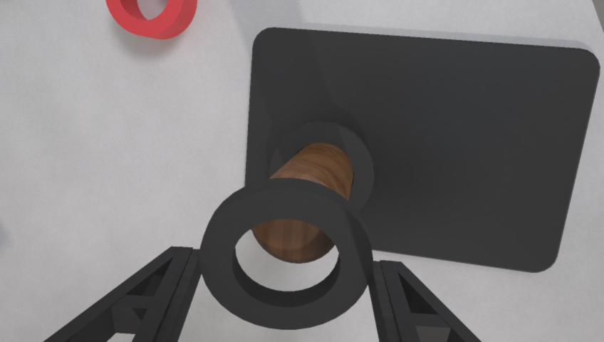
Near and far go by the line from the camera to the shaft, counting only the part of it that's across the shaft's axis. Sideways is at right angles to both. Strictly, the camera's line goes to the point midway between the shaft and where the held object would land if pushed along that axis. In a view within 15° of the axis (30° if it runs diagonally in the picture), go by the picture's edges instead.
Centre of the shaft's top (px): (293, 221)
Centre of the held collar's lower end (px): (287, 250)
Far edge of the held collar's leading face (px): (253, 306)
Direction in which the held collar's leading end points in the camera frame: [0.01, -0.43, 0.90]
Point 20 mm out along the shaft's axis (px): (271, 259)
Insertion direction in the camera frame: [0.17, -0.20, 0.97]
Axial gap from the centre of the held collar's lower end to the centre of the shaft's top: 5 mm
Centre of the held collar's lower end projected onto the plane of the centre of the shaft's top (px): (291, 242)
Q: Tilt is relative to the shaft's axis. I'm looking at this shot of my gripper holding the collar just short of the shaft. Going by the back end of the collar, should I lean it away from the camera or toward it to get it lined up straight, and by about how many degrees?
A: Toward the camera, 8°
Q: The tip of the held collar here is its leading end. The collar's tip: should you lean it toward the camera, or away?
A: away
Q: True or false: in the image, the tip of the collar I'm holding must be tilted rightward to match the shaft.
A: True
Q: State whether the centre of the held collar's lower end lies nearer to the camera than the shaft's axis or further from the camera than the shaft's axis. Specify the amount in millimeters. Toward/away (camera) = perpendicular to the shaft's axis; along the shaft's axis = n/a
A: Further, 4 mm
